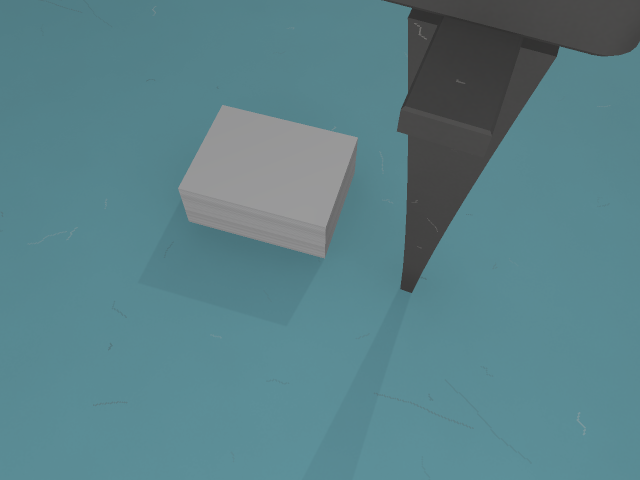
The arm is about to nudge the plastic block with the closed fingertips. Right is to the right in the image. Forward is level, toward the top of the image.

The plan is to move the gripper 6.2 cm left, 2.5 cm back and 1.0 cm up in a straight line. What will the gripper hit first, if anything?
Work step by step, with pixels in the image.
Path of the gripper's tip: (411, 275) to (236, 326)
Height above the table: 0.4 cm to 1.4 cm
Nothing is in the way.
Answer: Nothing
